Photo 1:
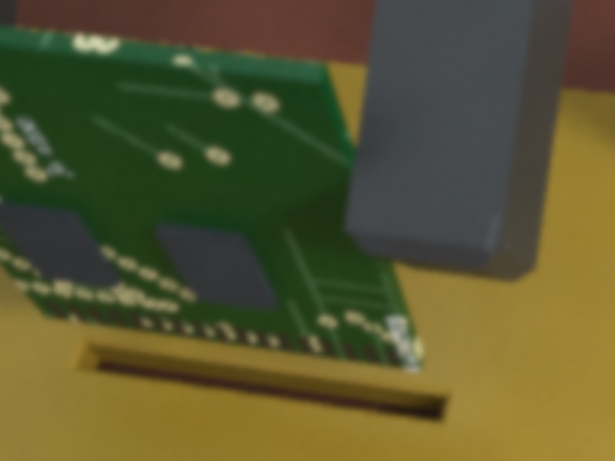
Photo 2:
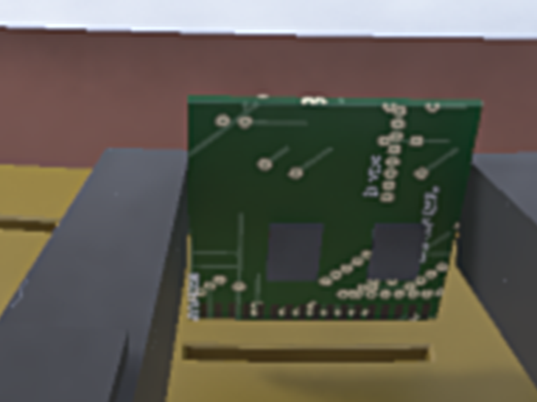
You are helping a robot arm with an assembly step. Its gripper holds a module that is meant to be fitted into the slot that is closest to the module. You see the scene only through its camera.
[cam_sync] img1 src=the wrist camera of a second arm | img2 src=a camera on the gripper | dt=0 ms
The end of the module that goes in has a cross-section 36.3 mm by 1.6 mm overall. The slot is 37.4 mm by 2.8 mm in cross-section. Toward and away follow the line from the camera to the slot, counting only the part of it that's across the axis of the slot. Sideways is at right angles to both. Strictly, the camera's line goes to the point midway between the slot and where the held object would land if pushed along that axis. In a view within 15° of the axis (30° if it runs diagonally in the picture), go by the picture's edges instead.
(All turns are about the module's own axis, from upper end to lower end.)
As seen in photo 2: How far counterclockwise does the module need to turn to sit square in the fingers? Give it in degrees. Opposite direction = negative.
0
